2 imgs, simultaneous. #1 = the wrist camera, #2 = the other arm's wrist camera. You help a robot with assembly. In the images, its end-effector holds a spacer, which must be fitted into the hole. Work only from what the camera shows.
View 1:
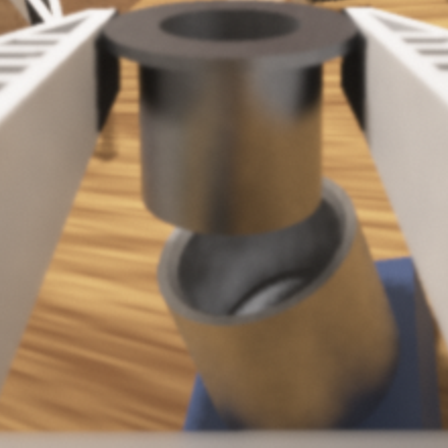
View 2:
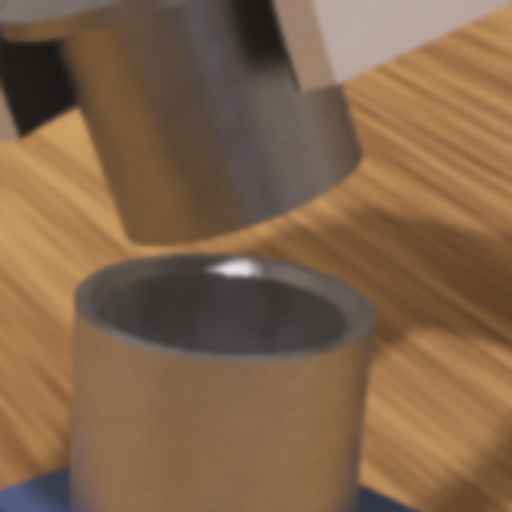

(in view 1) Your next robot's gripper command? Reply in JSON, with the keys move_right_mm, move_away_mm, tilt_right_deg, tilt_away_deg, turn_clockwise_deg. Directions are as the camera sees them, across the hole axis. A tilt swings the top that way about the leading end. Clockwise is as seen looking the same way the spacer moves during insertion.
{"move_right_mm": 0.4, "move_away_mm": 2.8, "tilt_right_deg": -21, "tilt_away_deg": -6, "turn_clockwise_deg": 0}
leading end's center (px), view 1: [231, 189]
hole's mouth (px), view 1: [254, 239]
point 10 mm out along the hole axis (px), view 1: [234, 191]
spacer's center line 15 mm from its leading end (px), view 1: [230, 99]
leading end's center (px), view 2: [242, 193]
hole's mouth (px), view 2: [224, 303]
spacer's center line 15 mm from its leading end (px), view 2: [200, 64]
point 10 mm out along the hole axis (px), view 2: [229, 219]
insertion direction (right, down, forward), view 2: [-0.07, 0.84, 0.54]
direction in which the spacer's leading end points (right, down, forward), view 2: [0.31, 0.81, 0.50]
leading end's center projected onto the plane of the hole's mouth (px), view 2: [236, 297]
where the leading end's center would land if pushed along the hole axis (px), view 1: [256, 250]
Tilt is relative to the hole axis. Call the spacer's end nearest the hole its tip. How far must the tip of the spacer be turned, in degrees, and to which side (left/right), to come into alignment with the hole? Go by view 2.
21.7 degrees, left
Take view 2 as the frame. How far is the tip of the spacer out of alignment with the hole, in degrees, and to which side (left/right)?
21.7 degrees, right
